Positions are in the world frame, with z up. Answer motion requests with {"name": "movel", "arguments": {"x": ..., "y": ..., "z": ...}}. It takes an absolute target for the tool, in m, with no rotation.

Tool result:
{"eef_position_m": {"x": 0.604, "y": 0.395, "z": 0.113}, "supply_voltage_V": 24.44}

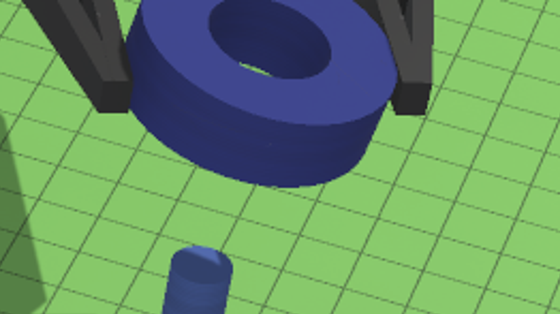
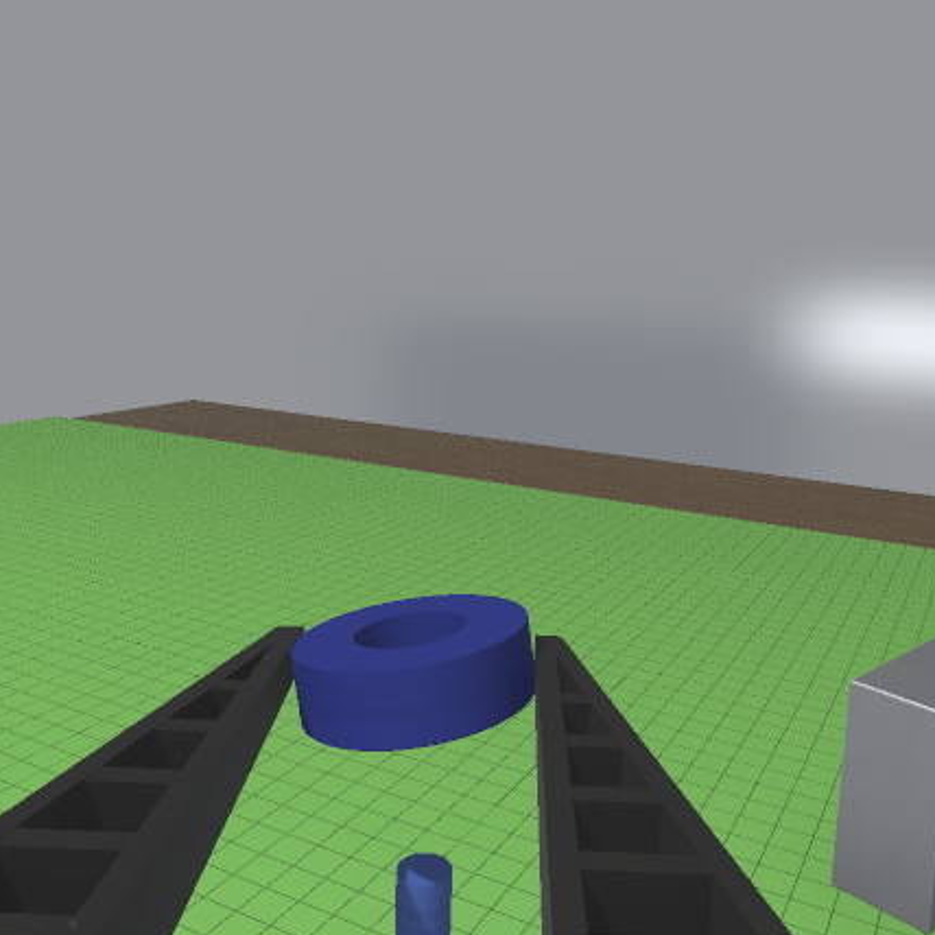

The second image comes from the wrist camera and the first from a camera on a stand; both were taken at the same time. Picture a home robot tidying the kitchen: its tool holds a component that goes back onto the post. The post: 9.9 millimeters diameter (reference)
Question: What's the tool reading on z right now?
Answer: 0.113 m
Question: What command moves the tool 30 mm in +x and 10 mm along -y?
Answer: {"name": "movel", "arguments": {"x": 0.634, "y": 0.385, "z": 0.113}}
